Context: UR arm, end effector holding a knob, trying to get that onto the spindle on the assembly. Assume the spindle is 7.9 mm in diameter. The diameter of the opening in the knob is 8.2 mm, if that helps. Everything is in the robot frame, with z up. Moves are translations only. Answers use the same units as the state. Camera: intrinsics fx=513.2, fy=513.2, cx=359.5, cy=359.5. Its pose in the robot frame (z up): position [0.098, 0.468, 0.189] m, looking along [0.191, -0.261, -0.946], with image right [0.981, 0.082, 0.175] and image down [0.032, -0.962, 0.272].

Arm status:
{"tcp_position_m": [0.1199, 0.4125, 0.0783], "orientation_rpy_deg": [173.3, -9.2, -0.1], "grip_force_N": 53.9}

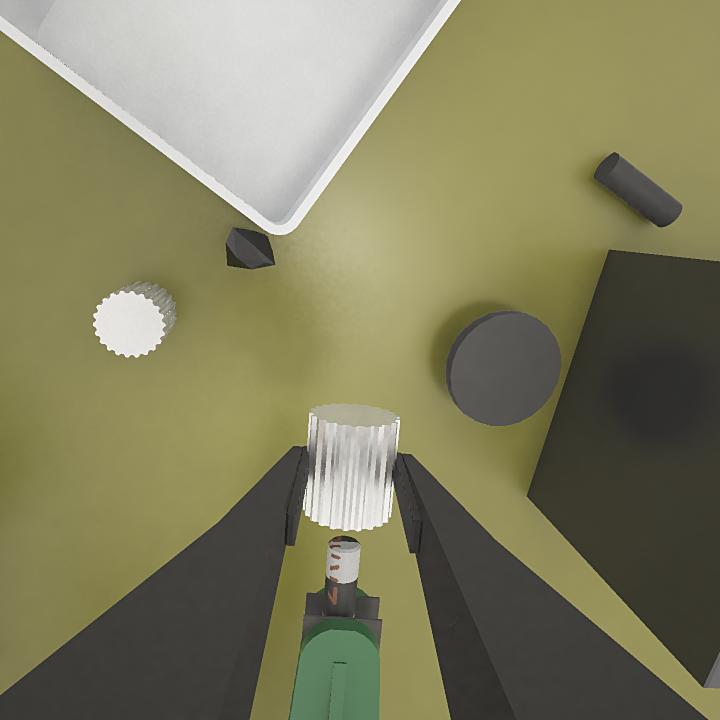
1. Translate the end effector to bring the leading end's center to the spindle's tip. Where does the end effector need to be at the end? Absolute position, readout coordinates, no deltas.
[0.1198, 0.4043, 0.0793]
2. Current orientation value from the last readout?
[173.3, -9.2, -0.1]
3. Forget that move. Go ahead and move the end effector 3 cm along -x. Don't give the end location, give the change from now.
[-0.0300, 0.0000, 0.0000]
